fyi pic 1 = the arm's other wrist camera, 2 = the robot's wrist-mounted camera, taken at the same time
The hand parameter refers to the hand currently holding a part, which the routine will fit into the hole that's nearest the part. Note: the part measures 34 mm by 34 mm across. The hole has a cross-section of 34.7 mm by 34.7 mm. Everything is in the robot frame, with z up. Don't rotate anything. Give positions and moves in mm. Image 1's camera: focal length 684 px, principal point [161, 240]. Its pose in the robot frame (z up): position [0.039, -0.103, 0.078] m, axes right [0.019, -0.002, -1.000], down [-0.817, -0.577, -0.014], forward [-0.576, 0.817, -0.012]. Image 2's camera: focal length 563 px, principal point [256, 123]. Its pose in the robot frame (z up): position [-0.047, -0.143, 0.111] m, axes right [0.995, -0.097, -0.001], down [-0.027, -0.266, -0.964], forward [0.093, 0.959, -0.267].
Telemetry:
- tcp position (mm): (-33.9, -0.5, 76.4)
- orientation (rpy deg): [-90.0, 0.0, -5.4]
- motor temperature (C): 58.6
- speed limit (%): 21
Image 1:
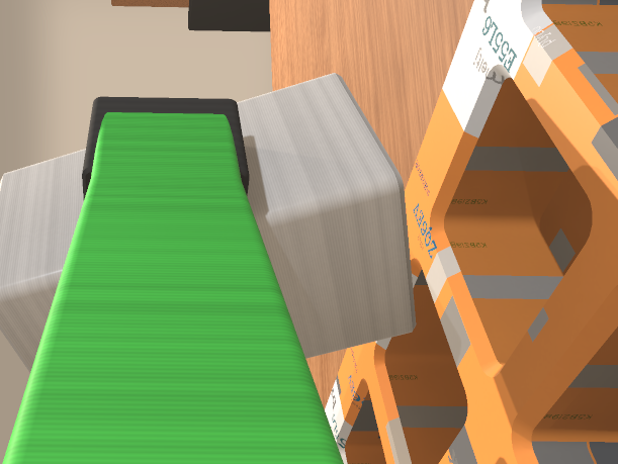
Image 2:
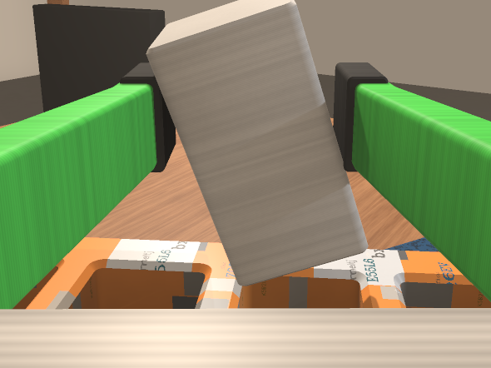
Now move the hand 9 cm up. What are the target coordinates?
(-33.9, -0.5, 166.4)
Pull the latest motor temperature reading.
58.6 C
